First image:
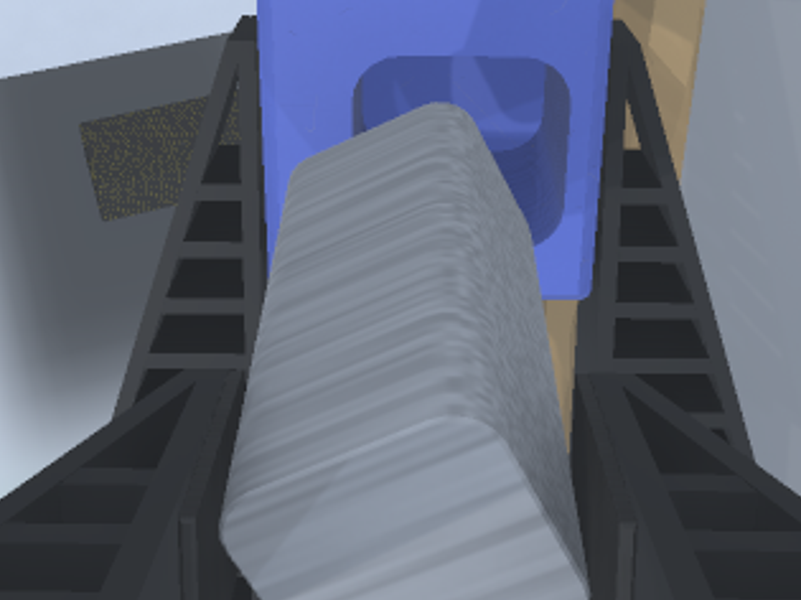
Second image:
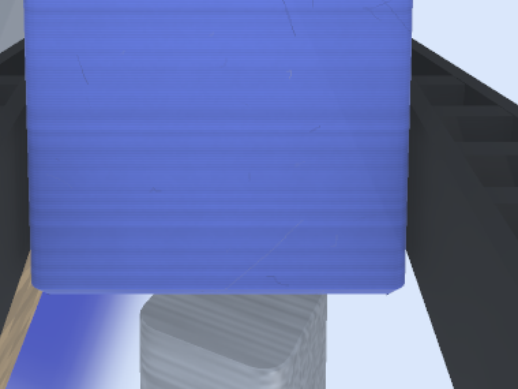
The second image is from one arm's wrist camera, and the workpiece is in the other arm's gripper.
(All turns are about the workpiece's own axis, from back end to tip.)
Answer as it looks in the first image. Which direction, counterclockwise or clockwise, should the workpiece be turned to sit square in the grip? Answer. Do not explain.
Clockwise
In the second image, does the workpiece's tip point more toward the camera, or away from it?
Toward
